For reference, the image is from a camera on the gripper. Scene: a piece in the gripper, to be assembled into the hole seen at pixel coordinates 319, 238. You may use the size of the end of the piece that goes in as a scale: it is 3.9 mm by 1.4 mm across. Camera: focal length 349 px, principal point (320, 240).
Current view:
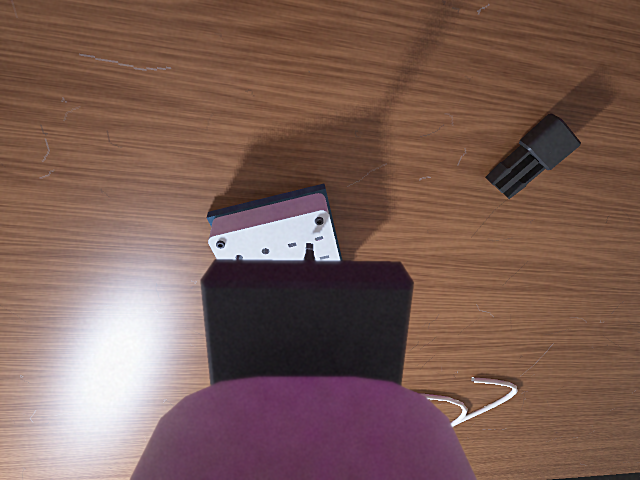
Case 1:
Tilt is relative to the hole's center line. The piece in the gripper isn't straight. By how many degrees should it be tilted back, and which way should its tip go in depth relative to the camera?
20°, tip toward the camera
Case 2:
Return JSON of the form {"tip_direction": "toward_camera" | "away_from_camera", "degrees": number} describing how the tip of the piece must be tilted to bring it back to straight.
{"tip_direction": "toward_camera", "degrees": 20}
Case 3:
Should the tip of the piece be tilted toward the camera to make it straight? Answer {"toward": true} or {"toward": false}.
{"toward": true}
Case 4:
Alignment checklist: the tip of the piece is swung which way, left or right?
right
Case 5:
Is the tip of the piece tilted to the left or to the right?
The tip is tilted to the right.
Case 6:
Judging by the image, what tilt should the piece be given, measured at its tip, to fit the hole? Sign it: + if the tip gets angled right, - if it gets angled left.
-2°
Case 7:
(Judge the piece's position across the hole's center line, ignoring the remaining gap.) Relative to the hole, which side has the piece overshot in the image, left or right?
Left
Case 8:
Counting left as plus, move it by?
-5.2 mm
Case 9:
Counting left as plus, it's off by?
5.2 mm
